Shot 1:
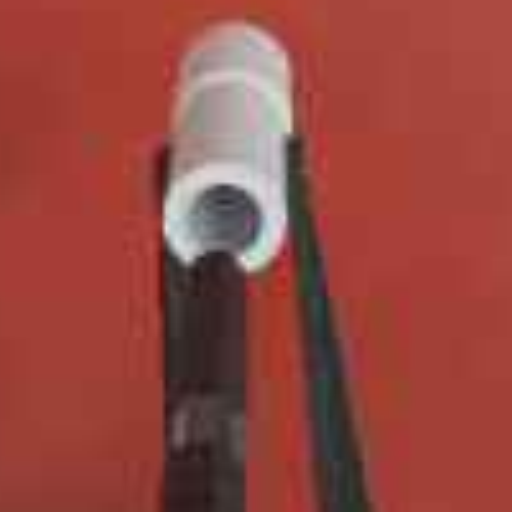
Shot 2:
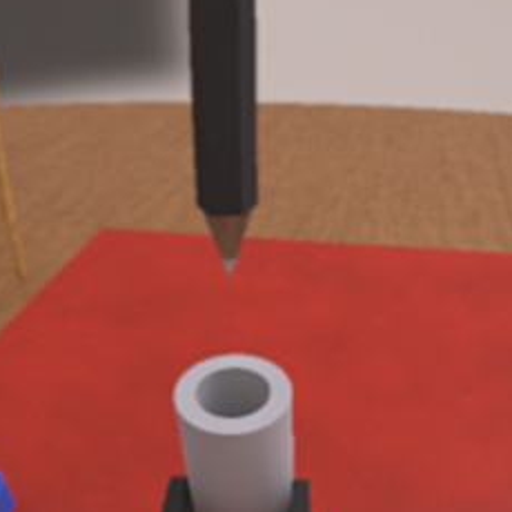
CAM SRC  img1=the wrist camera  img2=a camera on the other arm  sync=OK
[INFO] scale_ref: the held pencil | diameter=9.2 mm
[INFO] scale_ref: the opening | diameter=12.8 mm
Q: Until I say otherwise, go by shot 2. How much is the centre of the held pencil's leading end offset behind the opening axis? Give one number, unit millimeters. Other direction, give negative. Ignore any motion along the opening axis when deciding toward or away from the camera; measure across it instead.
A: 5.0
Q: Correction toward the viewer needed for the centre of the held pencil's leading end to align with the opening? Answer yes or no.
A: yes
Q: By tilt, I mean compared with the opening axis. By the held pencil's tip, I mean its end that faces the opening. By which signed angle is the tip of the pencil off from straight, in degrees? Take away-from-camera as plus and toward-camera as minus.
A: -2°
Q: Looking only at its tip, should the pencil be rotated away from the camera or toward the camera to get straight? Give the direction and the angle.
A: Away from the camera, 2°
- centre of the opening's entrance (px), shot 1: (224, 221)
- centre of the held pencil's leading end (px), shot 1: (218, 246)
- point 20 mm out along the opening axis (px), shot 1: (220, 276)
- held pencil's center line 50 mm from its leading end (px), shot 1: (207, 417)
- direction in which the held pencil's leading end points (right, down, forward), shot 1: [-0.08, -0.28, 0.96]
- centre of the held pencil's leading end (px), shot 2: (230, 271)
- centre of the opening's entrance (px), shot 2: (232, 391)
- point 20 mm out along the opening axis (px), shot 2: (224, 292)
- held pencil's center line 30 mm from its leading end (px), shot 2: (223, 79)
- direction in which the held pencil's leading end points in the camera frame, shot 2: [-0.01, 0.90, 0.44]
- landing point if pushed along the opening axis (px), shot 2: (237, 372)
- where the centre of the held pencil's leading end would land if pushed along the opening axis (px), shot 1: (222, 191)
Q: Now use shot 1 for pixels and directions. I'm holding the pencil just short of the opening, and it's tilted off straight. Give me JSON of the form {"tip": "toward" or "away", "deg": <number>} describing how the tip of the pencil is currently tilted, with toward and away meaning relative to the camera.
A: {"tip": "away", "deg": 2}
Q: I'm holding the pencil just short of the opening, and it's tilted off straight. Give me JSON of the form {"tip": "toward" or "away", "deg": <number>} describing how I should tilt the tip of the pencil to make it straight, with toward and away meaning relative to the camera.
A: {"tip": "toward", "deg": 2}
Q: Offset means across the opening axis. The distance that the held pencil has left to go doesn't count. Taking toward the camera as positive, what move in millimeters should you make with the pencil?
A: -5.1 mm
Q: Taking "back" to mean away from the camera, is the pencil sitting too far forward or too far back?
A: too far forward
